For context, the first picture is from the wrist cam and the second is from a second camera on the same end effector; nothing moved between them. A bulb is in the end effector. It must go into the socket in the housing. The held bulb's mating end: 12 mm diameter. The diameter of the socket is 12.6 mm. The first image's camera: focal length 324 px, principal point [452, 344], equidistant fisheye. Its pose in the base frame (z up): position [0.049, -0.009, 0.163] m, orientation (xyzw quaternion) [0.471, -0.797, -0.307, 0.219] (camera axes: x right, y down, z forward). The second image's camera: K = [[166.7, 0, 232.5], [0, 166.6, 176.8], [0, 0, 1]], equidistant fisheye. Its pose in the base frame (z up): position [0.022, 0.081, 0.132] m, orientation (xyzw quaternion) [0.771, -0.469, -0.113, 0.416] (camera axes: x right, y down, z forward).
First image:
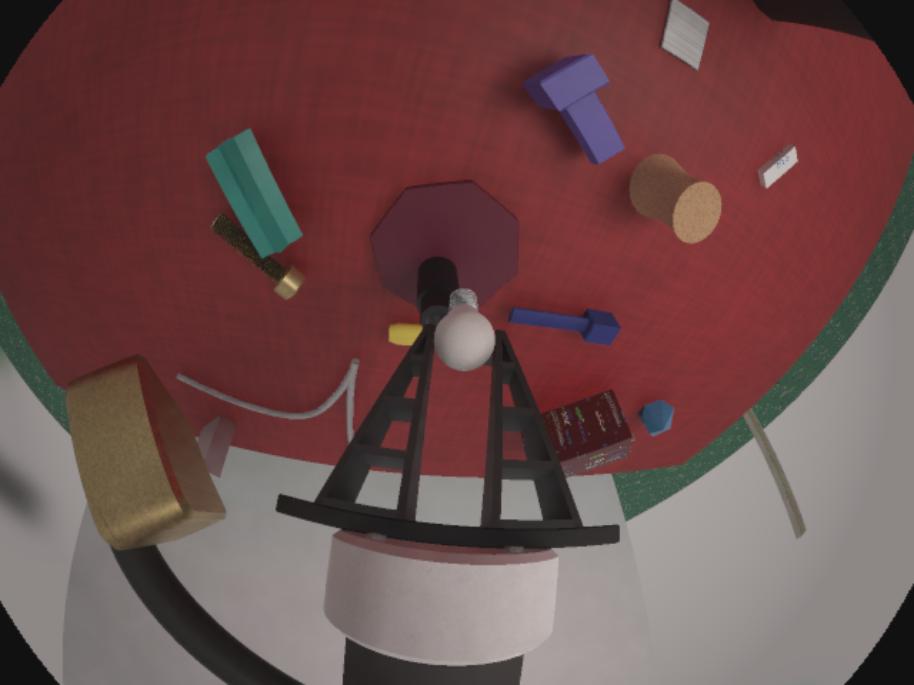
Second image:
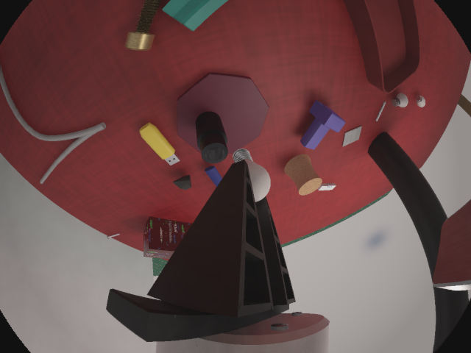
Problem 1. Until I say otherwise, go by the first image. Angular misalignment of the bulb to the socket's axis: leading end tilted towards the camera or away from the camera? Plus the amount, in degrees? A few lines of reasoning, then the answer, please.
If it were straight, the bulb would be seen about 37° from end-on
It's seen about 36° from end-on
Its back end leans 37 - 36 = 1° towards the camera, so its leading end points away from the camera
So: 1° away
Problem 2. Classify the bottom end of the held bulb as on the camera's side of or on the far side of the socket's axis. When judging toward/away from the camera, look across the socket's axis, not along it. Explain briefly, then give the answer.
The first image: leading end at [463, 298], socket at [439, 321]
The second image: leading end at [241, 154], socket at [214, 154]
Let g be the gap along the axis, d the offset away from the first image's camera, and s the offset to the right in the first image
s ≈ 11.3 mm
In the first image it looks -9.3 mm out along the axis: 0.65 g + 0.76 d - 0.04 s = -9.3
In the second image it looks 17.3 mm across the axis (right is positive): -0.88 d + 0.48 s = 17.3
Solving: g = 2.2 mm, d = -13.5 mm
So: camera's side
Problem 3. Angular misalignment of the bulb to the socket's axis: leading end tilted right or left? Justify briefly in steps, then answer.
Leading end at [463, 298]
30 mm back along its center line: [464, 347]
If it were straight, that would be at [470, 347]
The difference has a component of 5.6 px left
At about 2.76 px/mm, that's 5.6 / 2.76 = 2.0 mm
Its back end leans asin(2.0 / 30) = 4° that way, so its leading end points right
So: right
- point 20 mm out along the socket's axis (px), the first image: [441, 352]
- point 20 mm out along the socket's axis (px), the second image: [219, 176]
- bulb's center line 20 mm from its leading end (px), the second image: [248, 175]
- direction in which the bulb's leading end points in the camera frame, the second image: [-0.18, -0.71, 0.68]
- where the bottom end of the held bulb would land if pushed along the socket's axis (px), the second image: [240, 152]
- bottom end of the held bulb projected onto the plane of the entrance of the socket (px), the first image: [462, 295]
